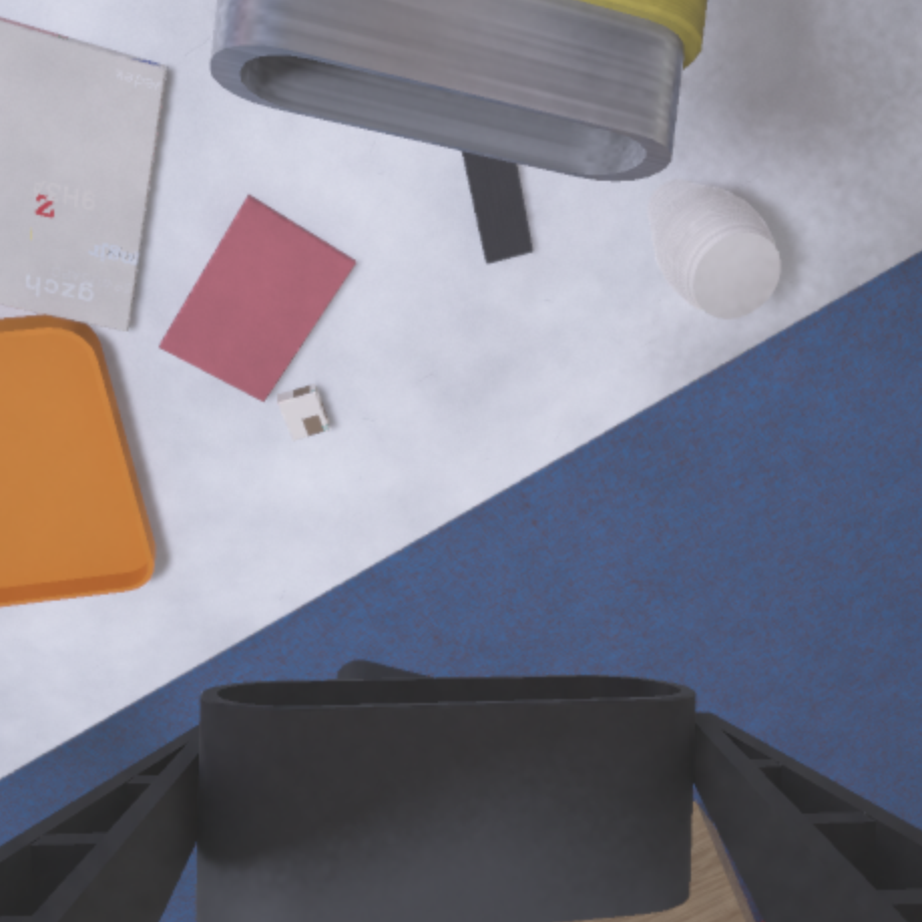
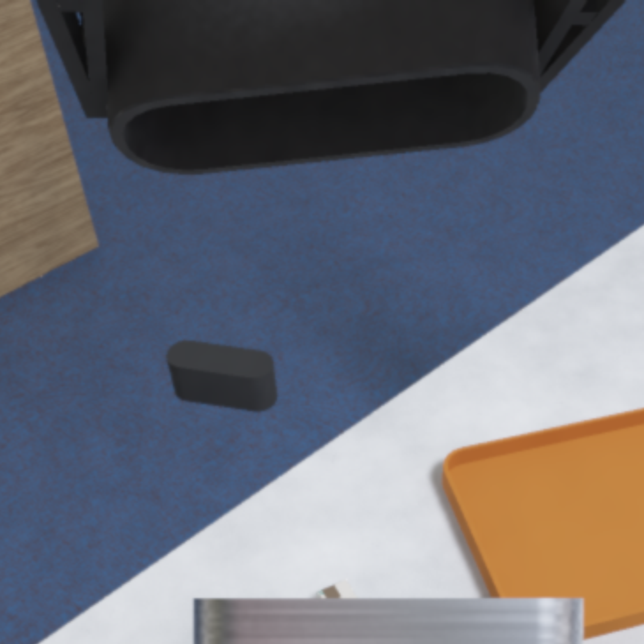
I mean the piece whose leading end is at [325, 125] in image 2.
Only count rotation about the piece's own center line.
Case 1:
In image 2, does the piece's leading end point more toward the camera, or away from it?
toward
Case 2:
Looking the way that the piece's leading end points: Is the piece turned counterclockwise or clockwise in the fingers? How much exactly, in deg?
clockwise, 16.8 degrees
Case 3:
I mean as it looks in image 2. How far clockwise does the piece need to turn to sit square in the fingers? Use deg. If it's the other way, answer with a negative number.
16.8
